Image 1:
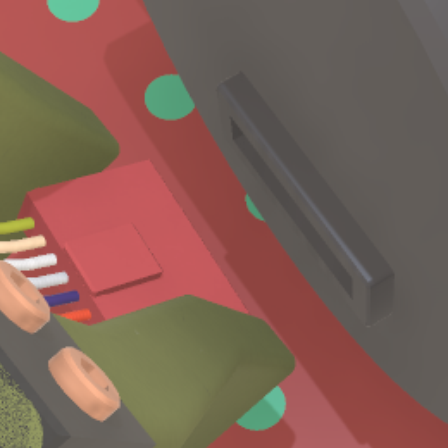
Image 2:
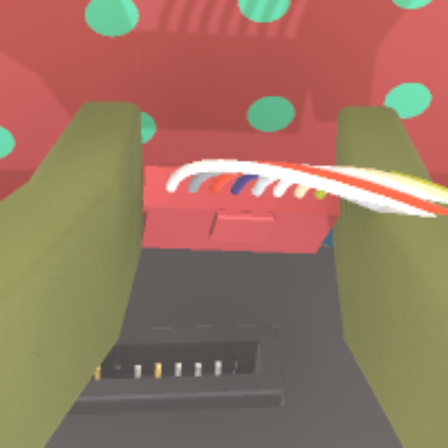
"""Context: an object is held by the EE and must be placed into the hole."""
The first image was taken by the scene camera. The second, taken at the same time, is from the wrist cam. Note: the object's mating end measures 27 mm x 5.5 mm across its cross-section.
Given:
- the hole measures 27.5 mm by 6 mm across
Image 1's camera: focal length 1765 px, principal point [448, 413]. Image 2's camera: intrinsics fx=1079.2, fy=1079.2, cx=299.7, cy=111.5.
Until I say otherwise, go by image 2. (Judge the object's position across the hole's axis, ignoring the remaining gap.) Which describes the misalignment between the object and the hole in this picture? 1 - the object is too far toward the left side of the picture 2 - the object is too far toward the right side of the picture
2
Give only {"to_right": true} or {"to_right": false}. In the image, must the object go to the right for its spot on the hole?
{"to_right": false}
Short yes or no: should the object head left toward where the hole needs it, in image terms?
Yes
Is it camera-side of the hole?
No.
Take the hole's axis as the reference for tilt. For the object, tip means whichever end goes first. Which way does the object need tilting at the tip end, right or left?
Right
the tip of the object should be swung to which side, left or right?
right
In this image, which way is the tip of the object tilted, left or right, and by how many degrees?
Left, 4 degrees
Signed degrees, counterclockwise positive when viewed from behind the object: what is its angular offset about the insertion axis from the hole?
-2
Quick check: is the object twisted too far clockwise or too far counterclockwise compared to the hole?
clockwise
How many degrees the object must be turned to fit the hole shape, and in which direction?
2° counterclockwise
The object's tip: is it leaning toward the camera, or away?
away
